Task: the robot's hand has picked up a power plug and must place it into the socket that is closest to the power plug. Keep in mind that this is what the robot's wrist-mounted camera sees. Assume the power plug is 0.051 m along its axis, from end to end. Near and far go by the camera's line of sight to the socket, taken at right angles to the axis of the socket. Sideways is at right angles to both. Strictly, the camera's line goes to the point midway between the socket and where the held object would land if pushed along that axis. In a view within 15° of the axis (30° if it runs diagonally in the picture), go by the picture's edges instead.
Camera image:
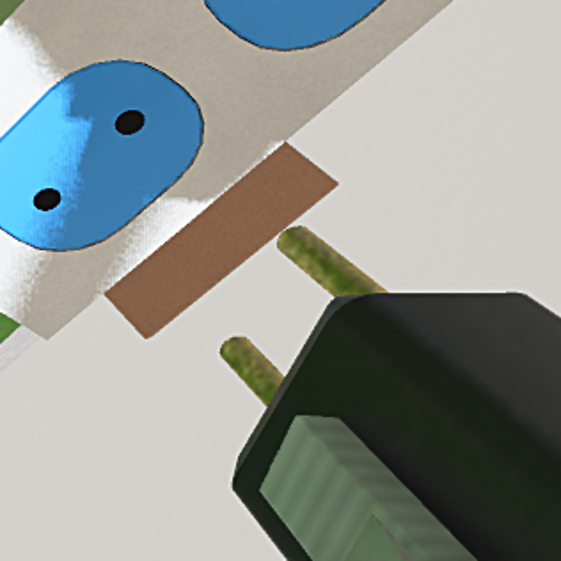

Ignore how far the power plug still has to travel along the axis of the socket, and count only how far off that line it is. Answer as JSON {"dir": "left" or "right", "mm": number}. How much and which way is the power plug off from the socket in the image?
{"dir": "right", "mm": 7.4}
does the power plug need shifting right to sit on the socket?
no
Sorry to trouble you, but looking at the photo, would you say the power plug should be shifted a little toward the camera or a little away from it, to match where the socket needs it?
toward
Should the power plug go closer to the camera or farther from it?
Closer
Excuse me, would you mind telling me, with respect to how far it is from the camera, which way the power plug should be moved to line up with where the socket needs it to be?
Nearer the camera
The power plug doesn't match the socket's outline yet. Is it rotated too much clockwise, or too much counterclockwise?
It's rotated too much counterclockwise.
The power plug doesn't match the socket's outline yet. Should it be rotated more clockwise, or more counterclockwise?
It should be rotated more clockwise.
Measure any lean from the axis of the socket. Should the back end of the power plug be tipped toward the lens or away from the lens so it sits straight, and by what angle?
Toward the lens, 7.2°
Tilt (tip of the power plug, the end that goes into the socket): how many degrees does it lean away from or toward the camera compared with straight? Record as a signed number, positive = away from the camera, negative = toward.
-7.2°
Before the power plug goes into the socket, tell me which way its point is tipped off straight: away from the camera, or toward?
Toward
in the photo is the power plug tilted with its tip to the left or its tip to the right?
left
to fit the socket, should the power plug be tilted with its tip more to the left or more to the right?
right
